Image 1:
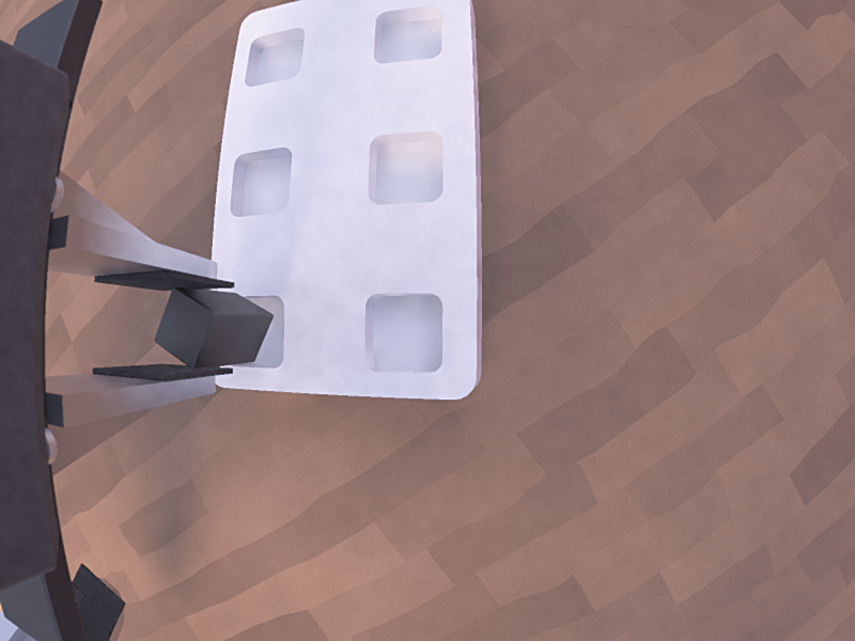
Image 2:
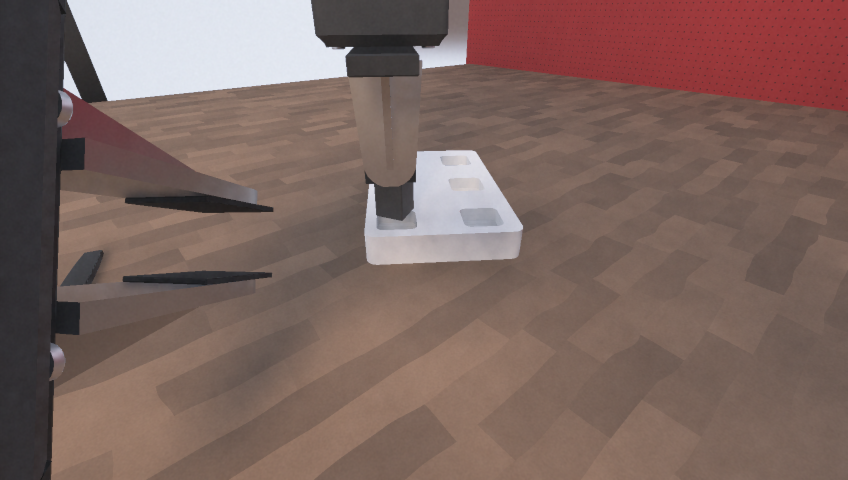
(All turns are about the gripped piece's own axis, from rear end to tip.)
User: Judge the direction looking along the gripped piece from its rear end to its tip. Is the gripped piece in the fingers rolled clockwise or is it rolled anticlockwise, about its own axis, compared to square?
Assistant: Clockwise
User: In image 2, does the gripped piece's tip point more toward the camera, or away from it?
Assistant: Away
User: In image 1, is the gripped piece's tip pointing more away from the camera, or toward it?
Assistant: Away
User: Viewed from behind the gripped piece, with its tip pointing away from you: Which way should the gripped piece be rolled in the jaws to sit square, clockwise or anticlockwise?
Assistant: Anticlockwise
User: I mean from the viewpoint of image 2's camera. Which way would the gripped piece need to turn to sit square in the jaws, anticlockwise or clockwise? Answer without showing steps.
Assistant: Anticlockwise
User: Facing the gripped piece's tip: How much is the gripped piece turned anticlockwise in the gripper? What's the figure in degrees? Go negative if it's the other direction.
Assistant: 26
